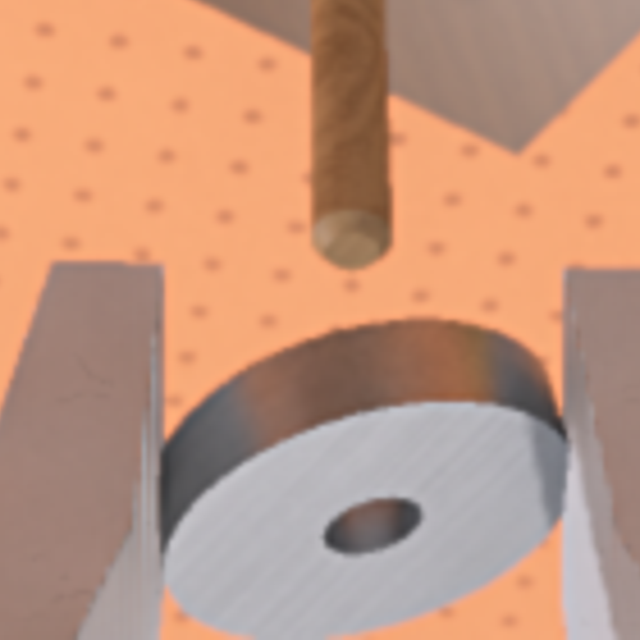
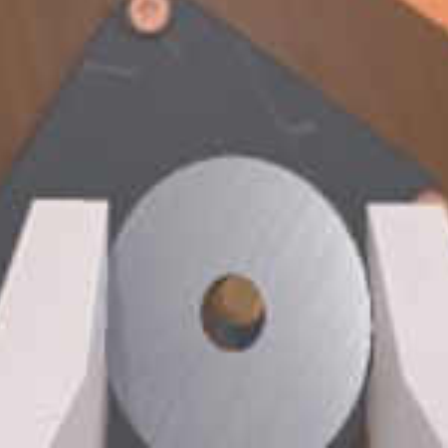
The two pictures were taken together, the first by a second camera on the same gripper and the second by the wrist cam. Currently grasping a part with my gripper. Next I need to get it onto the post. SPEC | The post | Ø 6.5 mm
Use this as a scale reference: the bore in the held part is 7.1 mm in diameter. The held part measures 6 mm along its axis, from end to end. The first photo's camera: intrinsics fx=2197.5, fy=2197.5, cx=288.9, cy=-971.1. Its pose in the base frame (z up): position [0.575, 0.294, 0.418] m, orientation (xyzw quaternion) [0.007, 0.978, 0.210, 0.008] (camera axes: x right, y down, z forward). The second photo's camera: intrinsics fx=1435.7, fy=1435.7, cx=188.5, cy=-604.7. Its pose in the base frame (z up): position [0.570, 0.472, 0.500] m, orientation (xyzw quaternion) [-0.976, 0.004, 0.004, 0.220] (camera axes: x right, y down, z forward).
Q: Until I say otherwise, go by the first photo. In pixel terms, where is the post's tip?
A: (352, 252)
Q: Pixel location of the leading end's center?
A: (354, 439)
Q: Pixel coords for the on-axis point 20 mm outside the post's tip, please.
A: (356, 520)
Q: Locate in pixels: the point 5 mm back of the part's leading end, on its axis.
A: (370, 514)
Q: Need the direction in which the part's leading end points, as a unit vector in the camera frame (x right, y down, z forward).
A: [-0.20, -0.49, 0.85]
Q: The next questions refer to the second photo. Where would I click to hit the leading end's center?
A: (243, 311)
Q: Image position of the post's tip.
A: (239, 294)
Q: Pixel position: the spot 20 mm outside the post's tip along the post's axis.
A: (244, 320)
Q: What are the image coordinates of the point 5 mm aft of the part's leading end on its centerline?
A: (234, 312)
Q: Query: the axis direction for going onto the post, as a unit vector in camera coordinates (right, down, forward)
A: [0.01, 0.43, 0.90]
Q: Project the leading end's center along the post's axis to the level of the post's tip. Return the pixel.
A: (240, 293)
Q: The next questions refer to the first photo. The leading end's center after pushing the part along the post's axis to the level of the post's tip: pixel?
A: (352, 252)
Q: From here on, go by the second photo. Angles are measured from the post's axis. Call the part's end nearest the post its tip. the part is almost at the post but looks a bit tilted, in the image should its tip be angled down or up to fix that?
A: its tip should be angled up.
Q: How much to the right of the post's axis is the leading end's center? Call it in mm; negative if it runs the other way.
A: 0.0
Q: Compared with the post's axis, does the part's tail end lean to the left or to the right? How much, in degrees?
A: 12 degrees left
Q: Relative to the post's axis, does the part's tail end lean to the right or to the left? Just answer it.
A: Left
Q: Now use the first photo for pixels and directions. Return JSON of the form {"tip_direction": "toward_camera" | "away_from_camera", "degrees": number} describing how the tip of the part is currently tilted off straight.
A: {"tip_direction": "toward_camera", "degrees": 6}
